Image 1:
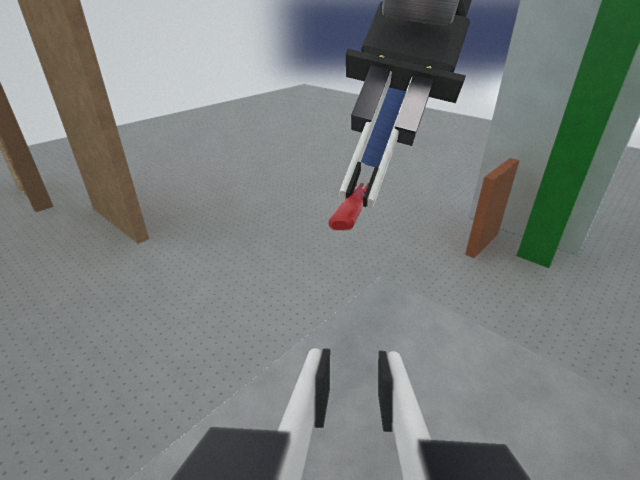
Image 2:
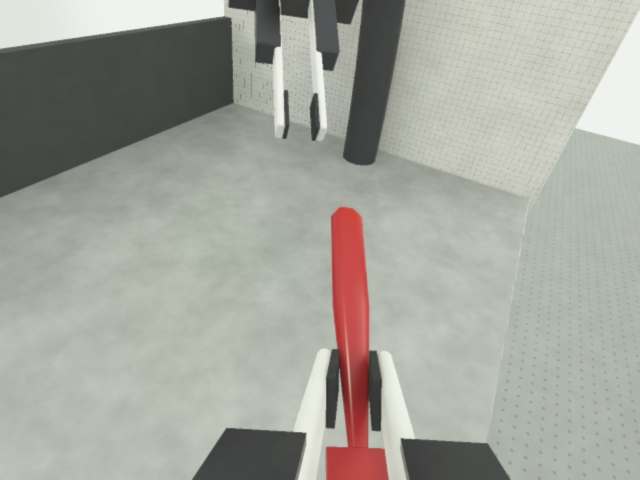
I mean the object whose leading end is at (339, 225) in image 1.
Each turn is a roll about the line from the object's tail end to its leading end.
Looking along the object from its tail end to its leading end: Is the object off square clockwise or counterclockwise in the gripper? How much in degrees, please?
15 degrees clockwise

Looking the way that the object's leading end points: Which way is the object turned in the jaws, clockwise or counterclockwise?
Clockwise
